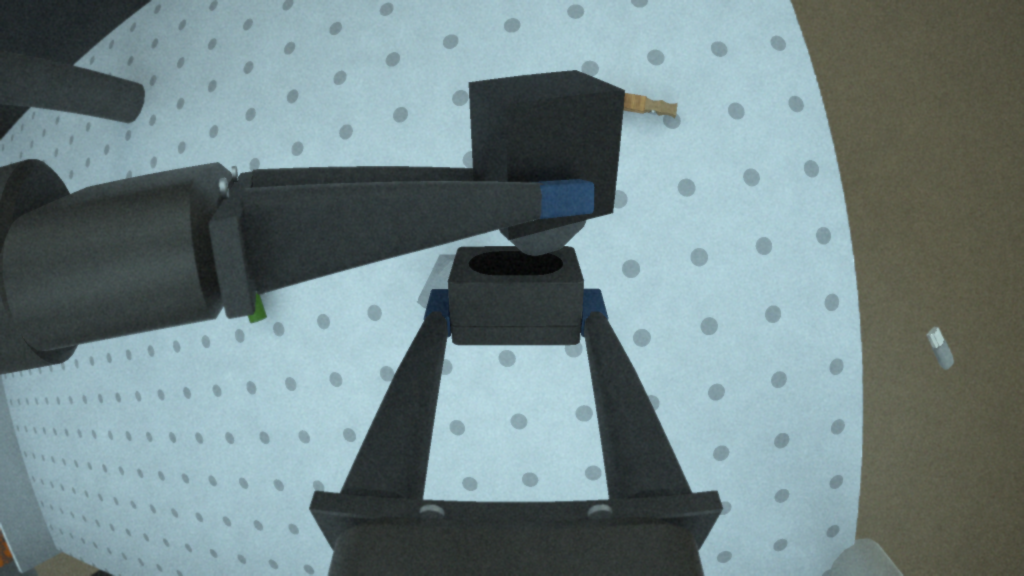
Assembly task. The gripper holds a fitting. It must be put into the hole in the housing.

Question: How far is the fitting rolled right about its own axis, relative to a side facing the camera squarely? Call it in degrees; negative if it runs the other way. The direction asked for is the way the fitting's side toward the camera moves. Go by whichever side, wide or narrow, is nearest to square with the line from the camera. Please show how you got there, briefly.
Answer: Across its tip, its midline runs from [520, 250] to [562, 238]
Square to the camera, that would run from [518, 243] to [566, 245]
So it's rolled about 29° right
Answer: 29
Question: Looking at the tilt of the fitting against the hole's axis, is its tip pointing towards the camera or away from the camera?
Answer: Away
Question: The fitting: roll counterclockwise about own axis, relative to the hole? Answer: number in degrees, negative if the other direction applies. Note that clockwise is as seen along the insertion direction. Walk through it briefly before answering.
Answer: Across its tip, its midline runs from [520, 250] to [562, 238]
Matched to the hole, that would run from [518, 244] to [566, 244]
So it's rolled about 26° counterclockwise
Answer: 26
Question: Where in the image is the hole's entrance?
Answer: [515, 262]
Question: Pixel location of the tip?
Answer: [542, 244]
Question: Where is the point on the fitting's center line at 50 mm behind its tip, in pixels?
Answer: [545, 105]
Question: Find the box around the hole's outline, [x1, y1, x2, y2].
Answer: [468, 251, 562, 275]
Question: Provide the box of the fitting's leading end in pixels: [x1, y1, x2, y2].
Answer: [518, 234, 564, 255]
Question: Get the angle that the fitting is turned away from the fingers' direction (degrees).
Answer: 82°
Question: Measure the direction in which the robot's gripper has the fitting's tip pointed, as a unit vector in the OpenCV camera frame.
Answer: [0.01, 0.78, 0.62]
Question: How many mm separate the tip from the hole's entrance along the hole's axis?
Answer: 6.6 mm
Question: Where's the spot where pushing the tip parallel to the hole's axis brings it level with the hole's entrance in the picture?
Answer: [541, 262]
